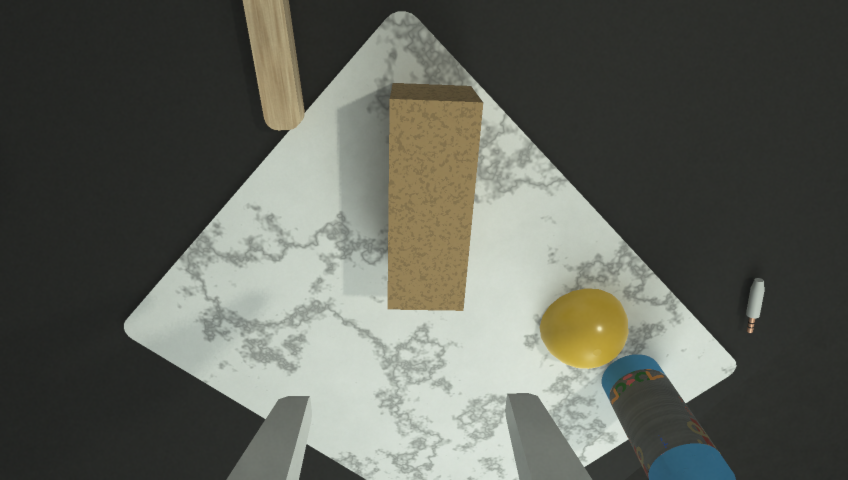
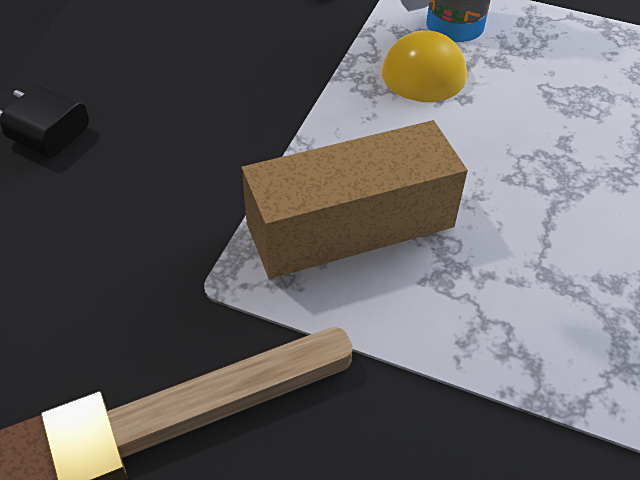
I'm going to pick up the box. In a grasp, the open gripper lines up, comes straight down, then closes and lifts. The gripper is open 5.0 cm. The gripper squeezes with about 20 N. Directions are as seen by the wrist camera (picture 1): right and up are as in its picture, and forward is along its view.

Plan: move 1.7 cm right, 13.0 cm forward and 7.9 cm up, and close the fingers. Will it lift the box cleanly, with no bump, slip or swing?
No
